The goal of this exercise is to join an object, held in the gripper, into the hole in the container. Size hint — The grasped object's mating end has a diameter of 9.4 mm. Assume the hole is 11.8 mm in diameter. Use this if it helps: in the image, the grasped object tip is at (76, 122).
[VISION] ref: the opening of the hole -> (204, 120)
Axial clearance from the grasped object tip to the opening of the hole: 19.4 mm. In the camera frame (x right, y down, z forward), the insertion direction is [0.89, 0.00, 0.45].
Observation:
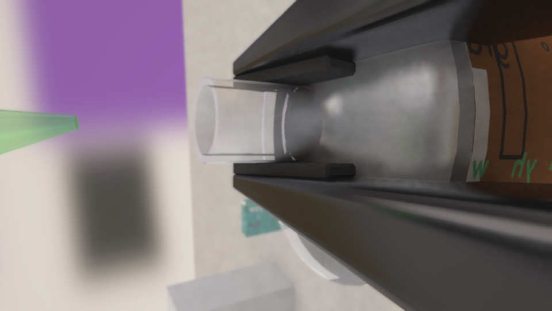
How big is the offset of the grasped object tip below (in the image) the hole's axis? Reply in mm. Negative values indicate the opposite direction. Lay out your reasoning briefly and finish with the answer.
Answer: Leading end at (76, 122), hole at (204, 120)
Gap along the axis ≈ 19.4 mm
Pushed straight in, it lands at (213, 127)
Its miss has a component of 6.2 px down in the image
Scale that way ≈ 6.17 px/mm
Offset = 6.2 / 6.17 = 1.0 mm
Final answer: +1.0
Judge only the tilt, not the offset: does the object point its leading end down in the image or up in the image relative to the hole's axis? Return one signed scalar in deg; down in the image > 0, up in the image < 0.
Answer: -9
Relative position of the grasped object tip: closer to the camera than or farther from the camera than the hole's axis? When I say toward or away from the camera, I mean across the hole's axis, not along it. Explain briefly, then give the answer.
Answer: Leading end at (76, 122), hole at (204, 120)
Gap along the axis ≈ 19.4 mm
Pushed straight in, it lands at (213, 127)
Its miss has a component of 9.4 px closer to the camera
Scale that way ≈ 1.84 px/mm
Offset = 9.4 / 1.84 = 5.1 mm
Final answer: Closer
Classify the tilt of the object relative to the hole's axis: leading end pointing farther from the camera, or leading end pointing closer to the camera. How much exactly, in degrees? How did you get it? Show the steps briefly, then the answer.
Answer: If it were straight, the object would be seen about 90° from end-on
It's seen about 101° from end-on
Its rear end leans 101 - 90 = 11° farther from the camera, so its leading end points closer to the camera
Final answer: Closer, 11 degrees
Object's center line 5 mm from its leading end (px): (35, 127)
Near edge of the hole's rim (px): (215, 120)
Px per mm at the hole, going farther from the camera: 1.7
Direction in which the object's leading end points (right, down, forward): [0.96, -0.14, 0.25]
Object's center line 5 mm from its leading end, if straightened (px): (33, 121)
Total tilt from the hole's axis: 14 degrees
